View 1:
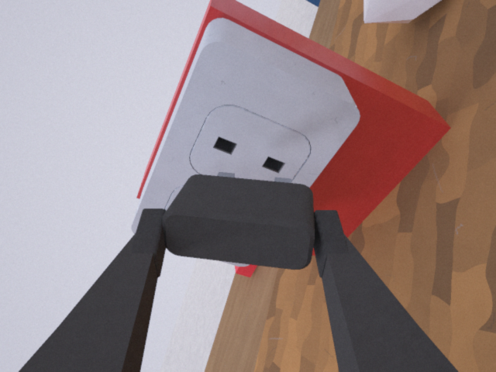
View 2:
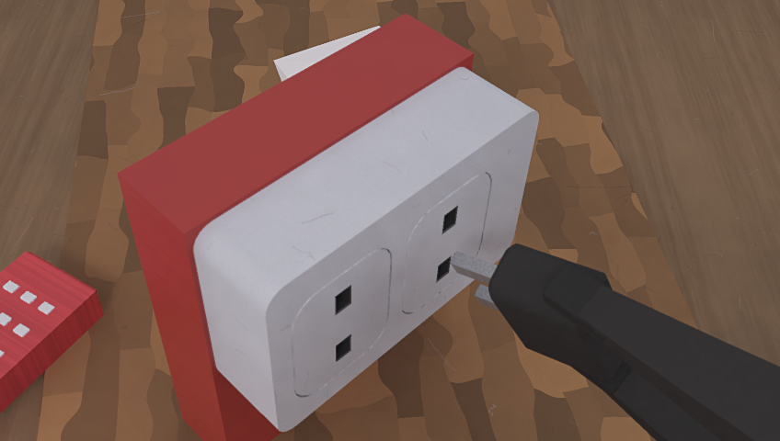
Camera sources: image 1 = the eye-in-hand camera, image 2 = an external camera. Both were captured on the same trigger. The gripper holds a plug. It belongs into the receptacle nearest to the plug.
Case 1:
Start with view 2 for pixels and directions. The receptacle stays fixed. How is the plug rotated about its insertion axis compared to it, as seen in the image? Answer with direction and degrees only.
counterclockwise 24 degrees

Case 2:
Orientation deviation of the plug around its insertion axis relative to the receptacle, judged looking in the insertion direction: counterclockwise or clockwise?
counterclockwise

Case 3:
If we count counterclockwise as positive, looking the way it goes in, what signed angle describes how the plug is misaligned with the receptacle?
24°

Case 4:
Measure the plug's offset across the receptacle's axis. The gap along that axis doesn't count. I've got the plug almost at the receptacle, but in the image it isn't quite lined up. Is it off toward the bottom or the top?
bottom

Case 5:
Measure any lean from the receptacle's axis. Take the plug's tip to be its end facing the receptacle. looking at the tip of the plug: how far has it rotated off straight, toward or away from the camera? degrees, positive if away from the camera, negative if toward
+7°

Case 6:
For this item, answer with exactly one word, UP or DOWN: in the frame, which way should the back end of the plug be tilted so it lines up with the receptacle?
DOWN

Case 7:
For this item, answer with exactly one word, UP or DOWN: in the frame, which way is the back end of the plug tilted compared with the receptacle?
UP
